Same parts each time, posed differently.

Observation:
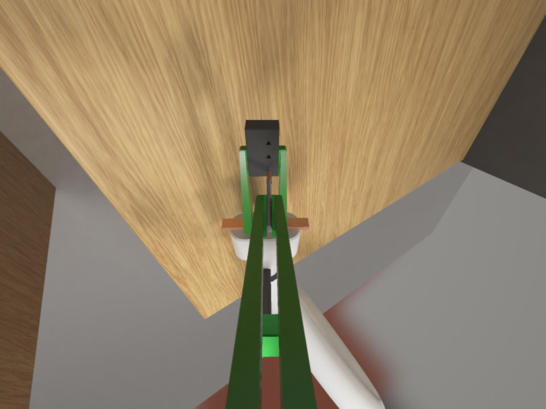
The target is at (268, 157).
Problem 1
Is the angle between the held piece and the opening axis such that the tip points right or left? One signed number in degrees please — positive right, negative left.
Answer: 0

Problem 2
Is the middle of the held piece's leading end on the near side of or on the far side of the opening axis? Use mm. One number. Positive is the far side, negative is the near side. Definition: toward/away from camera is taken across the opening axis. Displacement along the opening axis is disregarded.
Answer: 1.2

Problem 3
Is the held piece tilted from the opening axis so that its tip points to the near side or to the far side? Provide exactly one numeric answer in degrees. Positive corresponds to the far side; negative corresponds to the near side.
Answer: 0

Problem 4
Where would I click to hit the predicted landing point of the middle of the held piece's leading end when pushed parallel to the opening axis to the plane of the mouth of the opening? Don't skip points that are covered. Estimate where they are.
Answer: (268, 158)

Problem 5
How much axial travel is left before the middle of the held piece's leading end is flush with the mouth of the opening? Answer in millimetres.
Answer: 22.6 mm

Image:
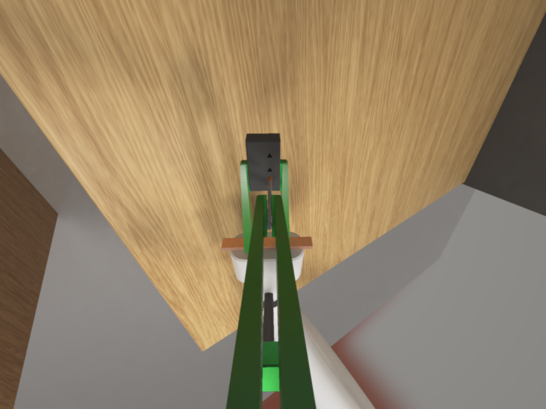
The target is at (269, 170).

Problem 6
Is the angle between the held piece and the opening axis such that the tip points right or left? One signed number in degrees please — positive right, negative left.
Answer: 1

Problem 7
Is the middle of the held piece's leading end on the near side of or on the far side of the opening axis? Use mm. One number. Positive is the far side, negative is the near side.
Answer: 0.2

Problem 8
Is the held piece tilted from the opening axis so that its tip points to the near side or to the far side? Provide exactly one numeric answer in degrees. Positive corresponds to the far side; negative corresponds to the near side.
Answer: 0

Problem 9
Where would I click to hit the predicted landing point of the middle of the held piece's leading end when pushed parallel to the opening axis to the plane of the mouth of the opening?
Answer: (269, 170)

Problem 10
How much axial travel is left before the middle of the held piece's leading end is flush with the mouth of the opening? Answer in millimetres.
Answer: 11.5 mm

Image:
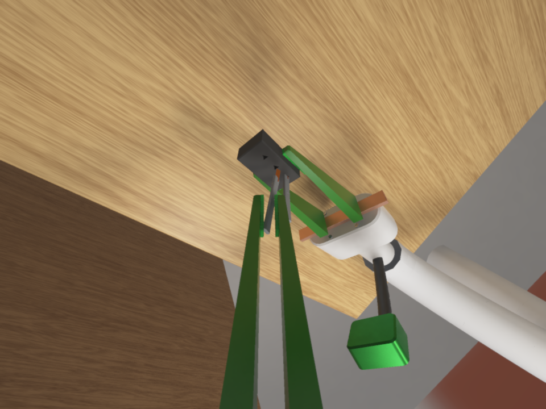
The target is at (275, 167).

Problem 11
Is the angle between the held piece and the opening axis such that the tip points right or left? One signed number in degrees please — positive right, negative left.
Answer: 8

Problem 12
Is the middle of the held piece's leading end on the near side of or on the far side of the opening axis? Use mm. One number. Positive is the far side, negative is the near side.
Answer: -2.9

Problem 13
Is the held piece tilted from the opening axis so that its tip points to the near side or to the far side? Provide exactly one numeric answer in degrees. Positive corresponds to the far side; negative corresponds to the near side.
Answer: -6

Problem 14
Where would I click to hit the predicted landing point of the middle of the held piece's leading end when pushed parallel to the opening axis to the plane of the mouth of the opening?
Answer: (277, 164)

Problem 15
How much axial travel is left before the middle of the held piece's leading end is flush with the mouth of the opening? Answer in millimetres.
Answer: 7.4 mm

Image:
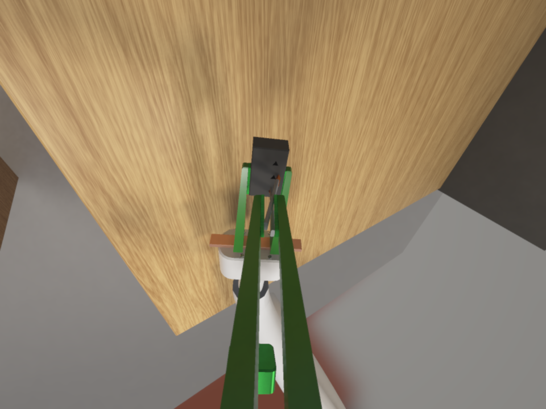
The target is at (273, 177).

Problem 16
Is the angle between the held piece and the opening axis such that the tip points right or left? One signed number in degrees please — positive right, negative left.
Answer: 11

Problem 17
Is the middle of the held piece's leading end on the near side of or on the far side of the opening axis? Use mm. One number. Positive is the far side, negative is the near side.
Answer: -1.4

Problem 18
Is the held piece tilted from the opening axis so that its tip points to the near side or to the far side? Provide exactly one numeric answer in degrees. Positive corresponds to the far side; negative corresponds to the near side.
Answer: 3

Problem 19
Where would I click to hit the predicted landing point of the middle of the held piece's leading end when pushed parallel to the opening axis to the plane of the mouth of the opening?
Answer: (278, 176)

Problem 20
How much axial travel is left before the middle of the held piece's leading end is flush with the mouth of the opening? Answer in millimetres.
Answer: 0.5 mm

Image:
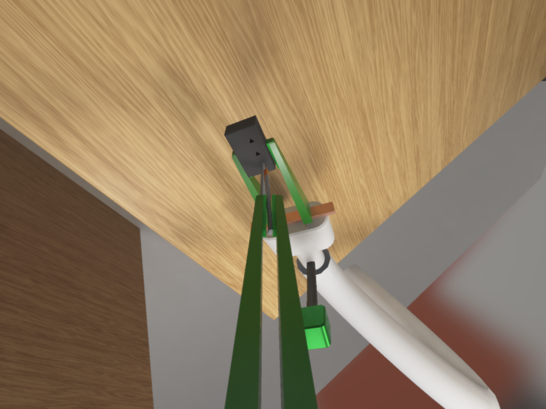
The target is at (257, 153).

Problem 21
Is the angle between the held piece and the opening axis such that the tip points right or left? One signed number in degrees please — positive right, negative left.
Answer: -4

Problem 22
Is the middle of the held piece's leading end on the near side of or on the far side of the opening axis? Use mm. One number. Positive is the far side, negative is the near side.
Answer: -2.6

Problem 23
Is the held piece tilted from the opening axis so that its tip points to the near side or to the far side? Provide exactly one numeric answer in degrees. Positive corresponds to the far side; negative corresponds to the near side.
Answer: -9

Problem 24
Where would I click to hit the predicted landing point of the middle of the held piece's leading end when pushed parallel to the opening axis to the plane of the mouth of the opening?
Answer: (266, 151)

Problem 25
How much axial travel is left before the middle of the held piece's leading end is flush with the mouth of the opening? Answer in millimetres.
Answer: 26.1 mm

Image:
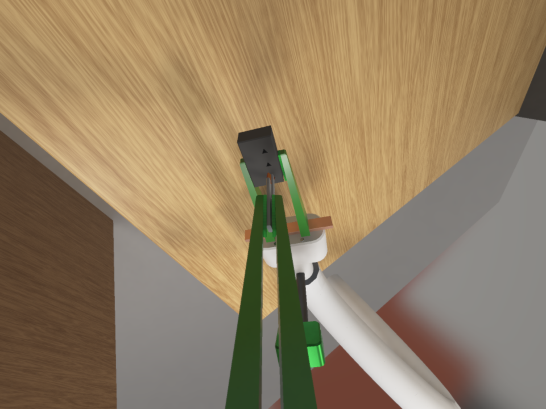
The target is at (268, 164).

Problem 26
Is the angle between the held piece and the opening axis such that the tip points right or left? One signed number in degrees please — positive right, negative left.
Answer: 0

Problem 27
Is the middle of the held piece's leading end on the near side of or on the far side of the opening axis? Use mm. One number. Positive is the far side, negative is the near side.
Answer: -0.1

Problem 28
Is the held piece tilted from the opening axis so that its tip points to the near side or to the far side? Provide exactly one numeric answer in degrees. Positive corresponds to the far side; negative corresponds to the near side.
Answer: 0

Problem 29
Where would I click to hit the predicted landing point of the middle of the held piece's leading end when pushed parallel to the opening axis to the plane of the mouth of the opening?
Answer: (268, 164)

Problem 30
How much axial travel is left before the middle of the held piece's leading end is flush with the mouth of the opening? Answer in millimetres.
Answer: 13.0 mm

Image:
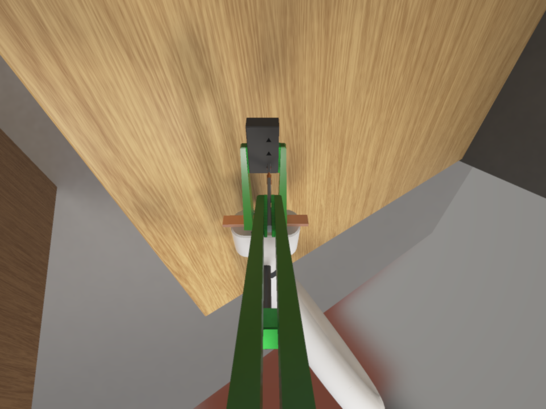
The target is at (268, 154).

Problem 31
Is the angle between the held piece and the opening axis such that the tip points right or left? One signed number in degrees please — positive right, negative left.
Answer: 0

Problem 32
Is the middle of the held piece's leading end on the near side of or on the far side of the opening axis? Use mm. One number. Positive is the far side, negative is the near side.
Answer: 0.0

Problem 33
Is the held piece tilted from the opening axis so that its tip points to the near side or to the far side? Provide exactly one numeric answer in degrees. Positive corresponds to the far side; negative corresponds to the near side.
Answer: 0

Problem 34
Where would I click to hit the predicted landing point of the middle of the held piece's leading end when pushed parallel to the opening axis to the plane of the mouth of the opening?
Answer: (268, 154)

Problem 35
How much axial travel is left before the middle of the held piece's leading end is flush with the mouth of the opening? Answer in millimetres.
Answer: 29.3 mm

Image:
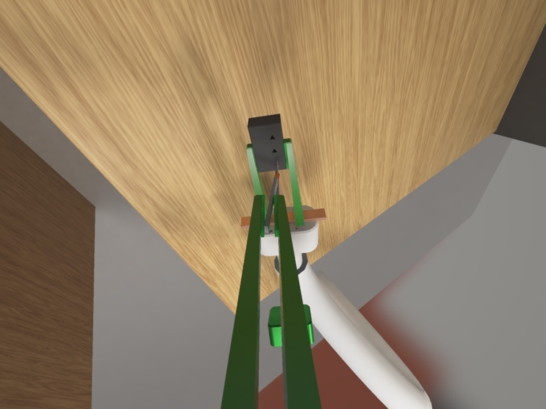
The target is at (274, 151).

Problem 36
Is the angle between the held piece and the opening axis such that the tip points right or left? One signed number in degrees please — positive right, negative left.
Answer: 9

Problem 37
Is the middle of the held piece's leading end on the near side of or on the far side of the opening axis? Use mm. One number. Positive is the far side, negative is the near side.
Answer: 0.7

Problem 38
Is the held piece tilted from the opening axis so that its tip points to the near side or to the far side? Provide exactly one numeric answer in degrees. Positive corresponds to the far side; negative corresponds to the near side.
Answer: -2

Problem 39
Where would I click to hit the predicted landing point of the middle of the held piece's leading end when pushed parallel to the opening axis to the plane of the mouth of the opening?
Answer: (276, 151)

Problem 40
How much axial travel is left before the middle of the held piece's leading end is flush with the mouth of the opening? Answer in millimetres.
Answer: 31.4 mm
